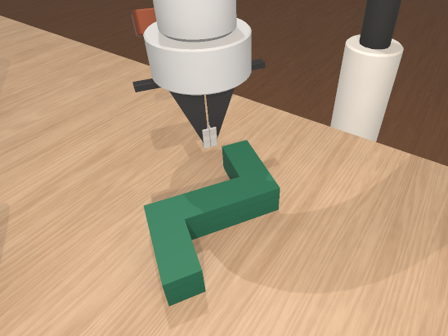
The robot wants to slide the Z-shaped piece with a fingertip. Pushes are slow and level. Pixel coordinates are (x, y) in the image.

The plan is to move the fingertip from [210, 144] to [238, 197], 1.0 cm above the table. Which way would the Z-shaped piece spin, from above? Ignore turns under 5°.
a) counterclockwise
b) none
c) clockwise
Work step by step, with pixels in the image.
In the image, it goes mostly down.
The center of mass is at [215, 207].
The push's line passes right of the center of mass.
Pushing down, right of the center of mass, turns it clockwise.
Answer: c
